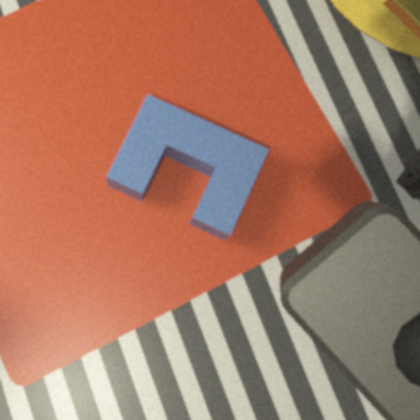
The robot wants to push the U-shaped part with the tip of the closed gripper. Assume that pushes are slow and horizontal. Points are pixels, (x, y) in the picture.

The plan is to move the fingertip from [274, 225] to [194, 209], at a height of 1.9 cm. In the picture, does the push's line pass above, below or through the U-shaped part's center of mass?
Below it

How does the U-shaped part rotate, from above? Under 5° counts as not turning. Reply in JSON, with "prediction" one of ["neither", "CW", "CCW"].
{"prediction": "CW"}
